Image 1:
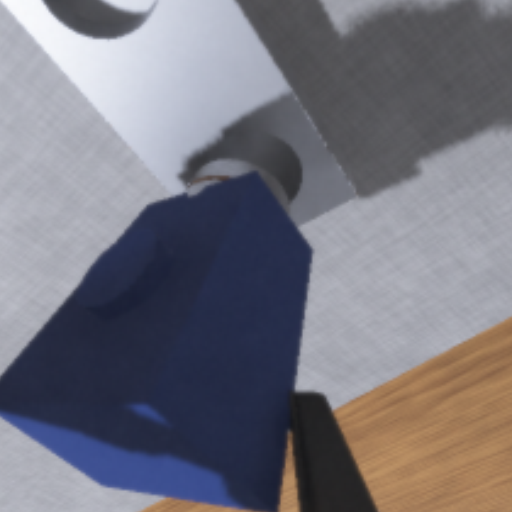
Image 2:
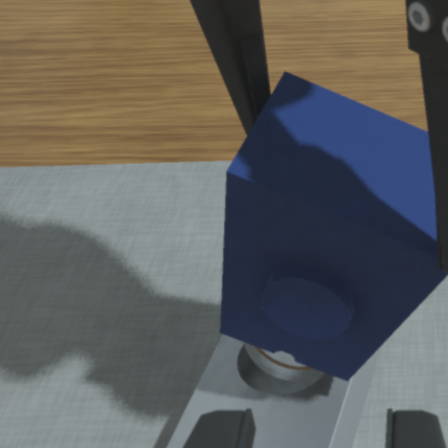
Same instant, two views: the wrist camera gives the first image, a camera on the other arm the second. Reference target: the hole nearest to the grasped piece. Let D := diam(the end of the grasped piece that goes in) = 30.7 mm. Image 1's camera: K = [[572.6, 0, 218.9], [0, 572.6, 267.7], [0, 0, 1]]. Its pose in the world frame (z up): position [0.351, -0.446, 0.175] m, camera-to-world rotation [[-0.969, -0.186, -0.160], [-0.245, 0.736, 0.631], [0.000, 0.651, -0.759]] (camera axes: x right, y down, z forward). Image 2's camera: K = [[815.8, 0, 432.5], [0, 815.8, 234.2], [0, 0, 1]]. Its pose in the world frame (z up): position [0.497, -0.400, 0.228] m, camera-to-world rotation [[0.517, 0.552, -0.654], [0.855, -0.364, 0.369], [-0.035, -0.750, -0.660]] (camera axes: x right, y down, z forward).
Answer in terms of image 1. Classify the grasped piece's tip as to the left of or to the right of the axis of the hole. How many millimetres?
3 mm left
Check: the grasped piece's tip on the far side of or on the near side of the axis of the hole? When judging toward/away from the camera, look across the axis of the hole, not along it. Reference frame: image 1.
far side
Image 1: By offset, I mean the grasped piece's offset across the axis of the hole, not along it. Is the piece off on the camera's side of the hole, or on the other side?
the other side
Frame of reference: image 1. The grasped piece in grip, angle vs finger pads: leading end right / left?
right
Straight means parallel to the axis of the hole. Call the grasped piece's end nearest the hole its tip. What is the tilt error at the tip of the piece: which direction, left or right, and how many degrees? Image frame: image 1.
Right, 21.0°
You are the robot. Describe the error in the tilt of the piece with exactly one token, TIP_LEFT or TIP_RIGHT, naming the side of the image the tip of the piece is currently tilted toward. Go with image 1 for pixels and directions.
TIP_RIGHT
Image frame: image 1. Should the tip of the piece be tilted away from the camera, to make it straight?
Yes
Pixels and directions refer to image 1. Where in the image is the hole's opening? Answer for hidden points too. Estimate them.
(251, 178)
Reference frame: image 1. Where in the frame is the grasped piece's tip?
(241, 197)
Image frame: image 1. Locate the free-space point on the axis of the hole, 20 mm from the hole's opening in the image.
(254, 216)
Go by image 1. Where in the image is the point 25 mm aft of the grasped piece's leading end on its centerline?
(211, 260)
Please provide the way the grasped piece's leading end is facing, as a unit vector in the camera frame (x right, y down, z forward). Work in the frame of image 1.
[0.34, -0.75, 0.57]
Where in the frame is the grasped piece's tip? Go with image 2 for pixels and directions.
(290, 340)
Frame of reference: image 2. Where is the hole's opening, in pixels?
(285, 355)
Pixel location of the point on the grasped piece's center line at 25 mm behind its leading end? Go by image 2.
(309, 295)
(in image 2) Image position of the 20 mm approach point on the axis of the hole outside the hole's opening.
(275, 313)
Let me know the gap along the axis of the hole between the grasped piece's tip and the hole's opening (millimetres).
9
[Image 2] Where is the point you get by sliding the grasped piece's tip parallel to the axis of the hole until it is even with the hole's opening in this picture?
(294, 358)
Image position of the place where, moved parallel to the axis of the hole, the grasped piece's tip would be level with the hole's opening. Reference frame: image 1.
(240, 181)
